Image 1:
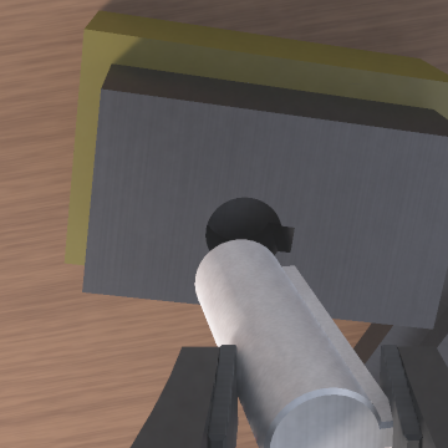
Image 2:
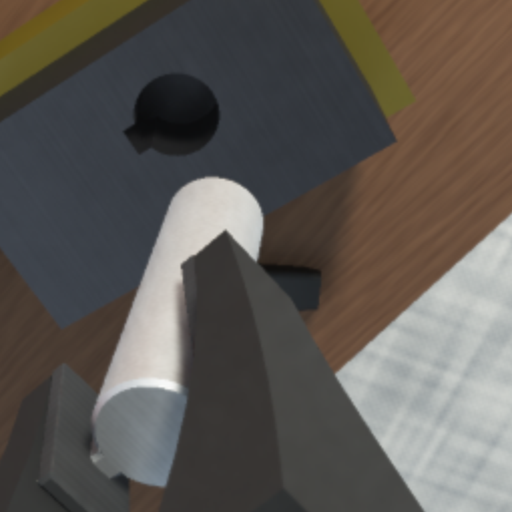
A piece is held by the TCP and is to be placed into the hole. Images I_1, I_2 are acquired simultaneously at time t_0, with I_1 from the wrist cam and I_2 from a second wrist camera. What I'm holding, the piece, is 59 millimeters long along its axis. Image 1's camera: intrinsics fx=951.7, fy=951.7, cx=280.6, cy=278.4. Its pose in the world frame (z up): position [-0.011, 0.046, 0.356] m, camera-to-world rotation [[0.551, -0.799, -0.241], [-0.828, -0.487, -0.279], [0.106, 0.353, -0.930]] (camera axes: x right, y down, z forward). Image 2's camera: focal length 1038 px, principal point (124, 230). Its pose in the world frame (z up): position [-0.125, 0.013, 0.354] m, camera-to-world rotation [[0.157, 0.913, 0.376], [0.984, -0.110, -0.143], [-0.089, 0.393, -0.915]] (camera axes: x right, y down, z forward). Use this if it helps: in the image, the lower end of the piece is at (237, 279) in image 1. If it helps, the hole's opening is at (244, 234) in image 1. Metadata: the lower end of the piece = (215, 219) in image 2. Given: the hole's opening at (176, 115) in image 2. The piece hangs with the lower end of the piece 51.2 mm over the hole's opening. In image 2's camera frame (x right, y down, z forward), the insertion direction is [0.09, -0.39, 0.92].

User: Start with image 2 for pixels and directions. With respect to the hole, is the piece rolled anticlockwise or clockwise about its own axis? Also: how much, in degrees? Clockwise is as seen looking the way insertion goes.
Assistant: Anticlockwise, 9°

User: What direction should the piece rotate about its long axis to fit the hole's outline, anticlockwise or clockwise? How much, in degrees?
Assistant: Clockwise, 9°

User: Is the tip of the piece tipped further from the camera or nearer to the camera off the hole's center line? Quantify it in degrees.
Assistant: Nearer, 5°

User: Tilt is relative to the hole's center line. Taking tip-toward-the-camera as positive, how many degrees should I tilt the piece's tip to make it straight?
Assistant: -5 degrees

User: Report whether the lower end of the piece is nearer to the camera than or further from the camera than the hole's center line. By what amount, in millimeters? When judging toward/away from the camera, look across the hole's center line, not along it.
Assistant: Further, 2.3 mm

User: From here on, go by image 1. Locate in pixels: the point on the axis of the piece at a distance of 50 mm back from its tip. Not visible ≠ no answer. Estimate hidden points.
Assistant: (307, 411)

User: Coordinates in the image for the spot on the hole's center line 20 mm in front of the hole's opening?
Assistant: (250, 262)

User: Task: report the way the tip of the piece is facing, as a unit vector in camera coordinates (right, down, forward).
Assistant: [-0.23, -0.36, 0.90]

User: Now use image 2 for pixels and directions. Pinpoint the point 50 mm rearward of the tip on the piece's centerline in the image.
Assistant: (167, 393)

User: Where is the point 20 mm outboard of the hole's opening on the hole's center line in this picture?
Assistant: (172, 144)

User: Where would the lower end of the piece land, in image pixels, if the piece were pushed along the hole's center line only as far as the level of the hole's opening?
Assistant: (217, 128)

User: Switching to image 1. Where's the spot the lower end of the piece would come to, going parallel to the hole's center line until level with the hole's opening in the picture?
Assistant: (223, 202)
